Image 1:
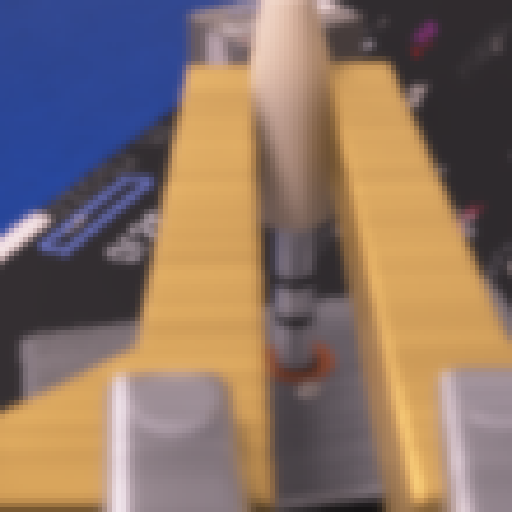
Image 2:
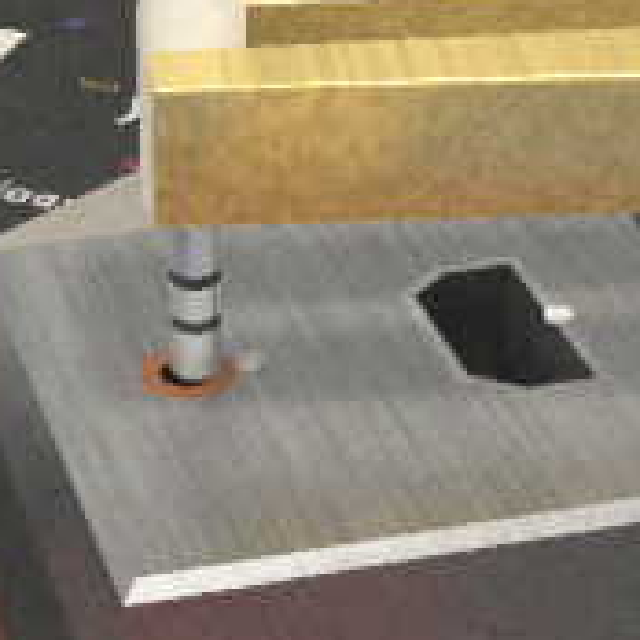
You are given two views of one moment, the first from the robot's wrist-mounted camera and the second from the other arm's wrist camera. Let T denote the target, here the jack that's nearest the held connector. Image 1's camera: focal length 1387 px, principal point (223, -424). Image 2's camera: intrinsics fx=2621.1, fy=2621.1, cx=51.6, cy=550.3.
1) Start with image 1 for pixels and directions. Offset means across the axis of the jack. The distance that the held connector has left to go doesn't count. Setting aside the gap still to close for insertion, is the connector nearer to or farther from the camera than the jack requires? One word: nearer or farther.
nearer
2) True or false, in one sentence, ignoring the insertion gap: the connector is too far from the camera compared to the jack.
False, it is not too far from the camera.
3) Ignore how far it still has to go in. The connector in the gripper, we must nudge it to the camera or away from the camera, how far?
Away from the camera, 1 mm.
